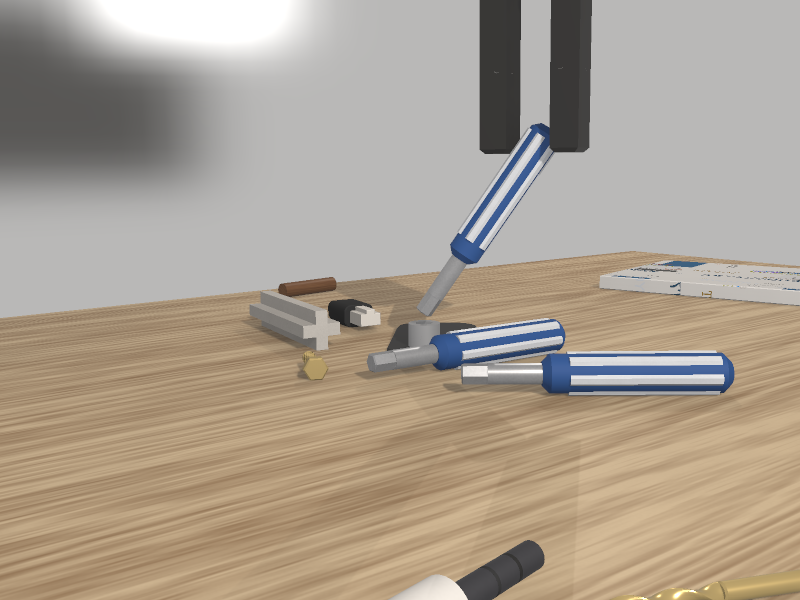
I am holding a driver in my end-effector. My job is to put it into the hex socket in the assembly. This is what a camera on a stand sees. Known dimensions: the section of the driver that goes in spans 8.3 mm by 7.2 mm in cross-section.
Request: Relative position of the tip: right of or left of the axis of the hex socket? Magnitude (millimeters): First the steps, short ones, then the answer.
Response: Tip at (423, 312), hex socket at (424, 322)
Gap along the axis ≈ 5.9 mm
Pushed straight in, it lands at (423, 324)
Its miss has a component of 0.9 px left
Scale that way ≈ 2.09 px/mm
Offset = 0.9 / 2.09 = 0.4 mm
Final answer: left, 0.4 mm
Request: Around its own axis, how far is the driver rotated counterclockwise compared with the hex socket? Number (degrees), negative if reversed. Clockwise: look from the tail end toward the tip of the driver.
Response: -21
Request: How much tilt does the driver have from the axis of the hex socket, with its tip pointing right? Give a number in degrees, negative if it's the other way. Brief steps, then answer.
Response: Tip at (423, 312)
50 mm back along its center line: (483, 225)
If it were straight, that would be at (422, 206)
The difference has a component of 61.1 px right
At about 2.16 px/mm, that's 61.1 / 2.16 = 28.3 mm
Its tail end leans asin(28.3 / 50) = 34° that way, so its tip points left
Final answer: -34
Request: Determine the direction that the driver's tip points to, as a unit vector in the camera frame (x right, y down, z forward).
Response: [-0.55, 0.82, 0.17]
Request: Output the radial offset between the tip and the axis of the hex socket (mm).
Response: 5.2 mm
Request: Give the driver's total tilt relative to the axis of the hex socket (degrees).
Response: 35°
